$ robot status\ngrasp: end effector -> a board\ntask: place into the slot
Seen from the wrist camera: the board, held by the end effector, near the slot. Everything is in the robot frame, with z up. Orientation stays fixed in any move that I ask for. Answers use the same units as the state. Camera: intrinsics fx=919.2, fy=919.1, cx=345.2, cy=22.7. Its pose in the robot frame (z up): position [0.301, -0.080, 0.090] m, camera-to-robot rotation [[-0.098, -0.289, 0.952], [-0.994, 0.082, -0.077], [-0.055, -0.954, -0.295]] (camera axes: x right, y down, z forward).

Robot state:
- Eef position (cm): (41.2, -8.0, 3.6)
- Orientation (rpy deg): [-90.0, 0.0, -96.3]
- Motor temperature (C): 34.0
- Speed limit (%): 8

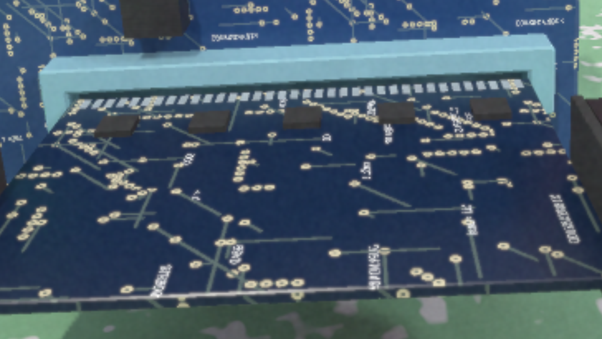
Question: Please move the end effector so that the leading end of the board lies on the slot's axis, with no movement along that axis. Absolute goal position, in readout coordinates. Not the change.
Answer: (41.2, -7.9, 3.6)
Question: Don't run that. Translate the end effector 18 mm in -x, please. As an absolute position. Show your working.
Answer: Now at (41.2, -8.0, 3.6)
Move by (-1.8, 0.0, 0.0)
x: 41.2 - 1.8 = 39.4
y: -8.0 + 0.0 = -8.0
z: 3.6 + 0.0 = 3.6
=> (39.4, -8.0, 3.6)
